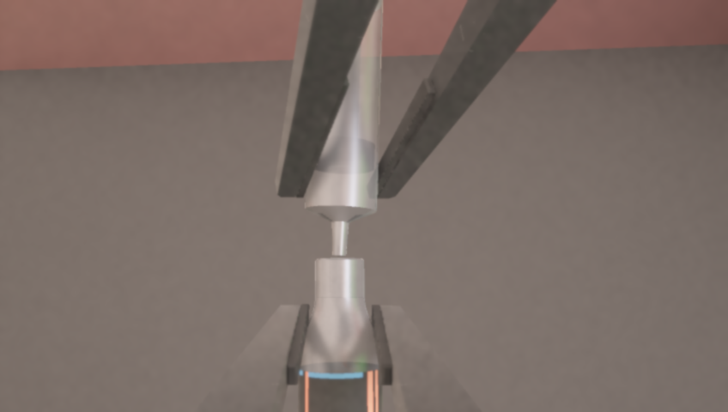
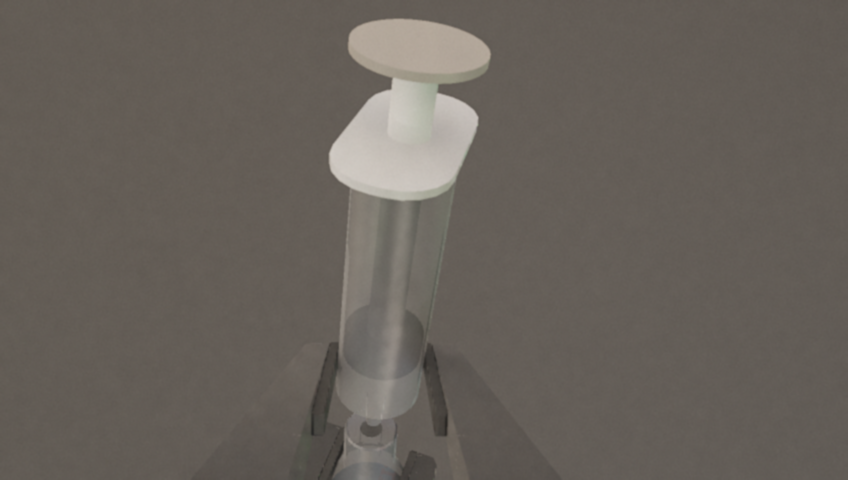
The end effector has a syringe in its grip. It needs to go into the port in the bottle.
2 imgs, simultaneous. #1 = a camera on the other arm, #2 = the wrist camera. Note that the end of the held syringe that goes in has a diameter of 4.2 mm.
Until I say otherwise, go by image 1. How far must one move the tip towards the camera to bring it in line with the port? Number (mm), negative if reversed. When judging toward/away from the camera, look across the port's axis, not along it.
1.6

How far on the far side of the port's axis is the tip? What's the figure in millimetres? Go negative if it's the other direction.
1.6

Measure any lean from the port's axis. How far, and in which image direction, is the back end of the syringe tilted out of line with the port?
2° to the right

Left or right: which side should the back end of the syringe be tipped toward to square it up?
Left

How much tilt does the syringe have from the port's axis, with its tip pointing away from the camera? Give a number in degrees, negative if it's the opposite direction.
0

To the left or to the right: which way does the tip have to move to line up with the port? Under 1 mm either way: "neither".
neither

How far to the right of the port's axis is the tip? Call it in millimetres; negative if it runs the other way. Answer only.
-0.1
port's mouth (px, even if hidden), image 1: (339, 258)
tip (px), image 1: (339, 255)
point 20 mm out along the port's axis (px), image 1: (339, 177)
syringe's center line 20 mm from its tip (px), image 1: (342, 175)
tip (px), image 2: (373, 420)
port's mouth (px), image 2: (371, 428)
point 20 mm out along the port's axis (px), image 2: (374, 365)
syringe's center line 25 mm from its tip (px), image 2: (383, 340)
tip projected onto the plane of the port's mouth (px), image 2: (373, 422)
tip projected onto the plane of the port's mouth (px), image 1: (339, 259)
